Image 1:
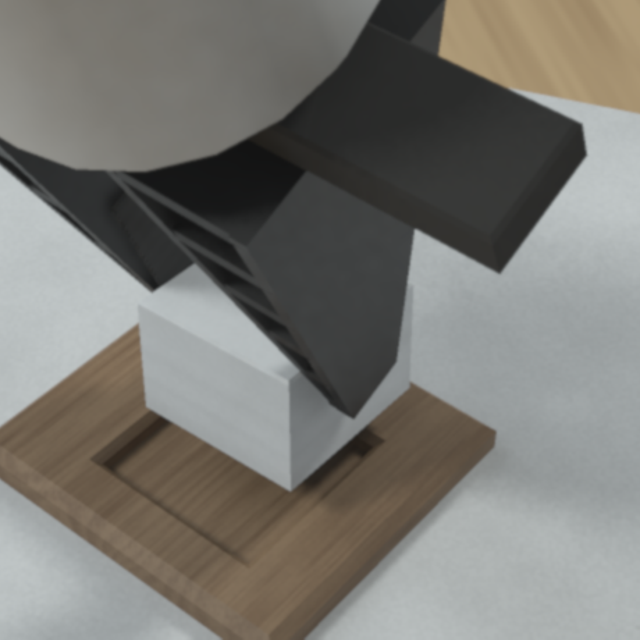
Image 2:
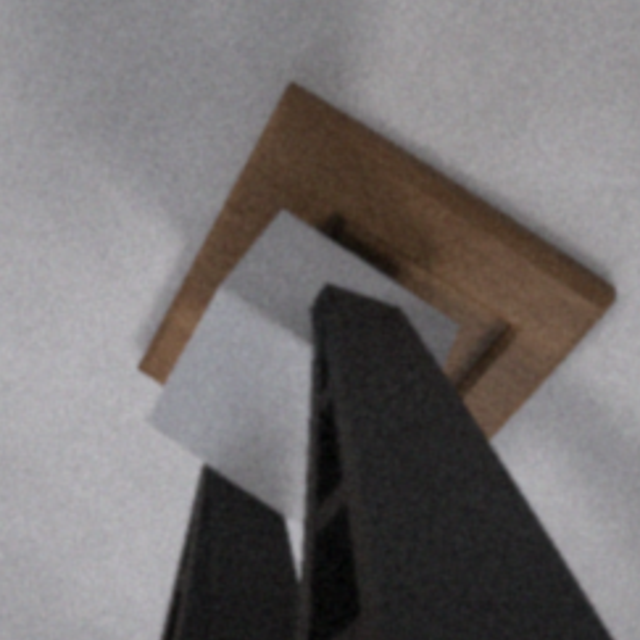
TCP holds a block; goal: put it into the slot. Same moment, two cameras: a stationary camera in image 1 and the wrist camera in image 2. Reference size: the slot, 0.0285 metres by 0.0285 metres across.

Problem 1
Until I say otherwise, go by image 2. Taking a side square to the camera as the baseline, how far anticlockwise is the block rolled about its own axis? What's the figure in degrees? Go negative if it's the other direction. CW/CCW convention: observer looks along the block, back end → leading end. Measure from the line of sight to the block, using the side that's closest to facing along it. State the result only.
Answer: -3.5

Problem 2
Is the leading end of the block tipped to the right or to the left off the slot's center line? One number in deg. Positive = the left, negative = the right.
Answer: -2.8

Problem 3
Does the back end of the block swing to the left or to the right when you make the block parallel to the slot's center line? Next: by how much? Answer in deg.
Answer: 2.8° right

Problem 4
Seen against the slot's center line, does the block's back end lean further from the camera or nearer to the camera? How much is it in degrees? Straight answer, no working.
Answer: 3.2° further

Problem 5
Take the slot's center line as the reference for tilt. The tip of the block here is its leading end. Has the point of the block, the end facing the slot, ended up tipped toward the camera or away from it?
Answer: Toward the camera

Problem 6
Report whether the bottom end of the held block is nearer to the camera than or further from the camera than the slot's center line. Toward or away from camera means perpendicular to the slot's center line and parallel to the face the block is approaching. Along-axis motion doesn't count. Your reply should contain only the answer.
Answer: Nearer

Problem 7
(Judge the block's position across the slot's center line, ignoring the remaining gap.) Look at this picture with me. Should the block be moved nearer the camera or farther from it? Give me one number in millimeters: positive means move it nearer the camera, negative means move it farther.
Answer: -3 mm

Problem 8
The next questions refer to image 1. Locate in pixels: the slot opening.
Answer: x=238, y=449

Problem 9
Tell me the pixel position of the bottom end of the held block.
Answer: x=278, y=399

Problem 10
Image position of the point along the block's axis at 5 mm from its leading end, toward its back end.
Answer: x=278, y=373

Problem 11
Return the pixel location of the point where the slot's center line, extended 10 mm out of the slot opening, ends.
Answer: x=238, y=402

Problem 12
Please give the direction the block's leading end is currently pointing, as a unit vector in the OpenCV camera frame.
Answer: [0.00, 0.81, 0.58]

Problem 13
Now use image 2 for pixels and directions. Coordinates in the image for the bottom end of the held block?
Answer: x=325, y=333

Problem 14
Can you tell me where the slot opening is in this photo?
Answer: x=374, y=344

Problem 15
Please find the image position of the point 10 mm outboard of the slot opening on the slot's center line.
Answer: x=358, y=384

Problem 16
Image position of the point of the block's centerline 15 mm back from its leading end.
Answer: x=286, y=398

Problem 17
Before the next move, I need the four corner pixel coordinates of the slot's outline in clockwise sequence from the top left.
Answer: x=337, y=220, x=510, y=330, x=404, y=452, x=250, y=356

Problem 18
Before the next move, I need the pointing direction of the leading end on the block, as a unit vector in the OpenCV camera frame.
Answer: [0.43, -0.49, 0.76]

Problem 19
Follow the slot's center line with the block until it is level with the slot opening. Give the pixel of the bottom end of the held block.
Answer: x=336, y=311

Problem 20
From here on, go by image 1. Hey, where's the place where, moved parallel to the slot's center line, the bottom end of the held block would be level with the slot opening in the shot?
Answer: x=278, y=426

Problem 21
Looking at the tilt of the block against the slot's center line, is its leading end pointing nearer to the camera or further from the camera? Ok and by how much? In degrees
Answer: 4.0° nearer

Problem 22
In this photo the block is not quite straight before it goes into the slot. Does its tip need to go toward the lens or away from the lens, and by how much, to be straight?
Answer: Away from the lens, 4.0°
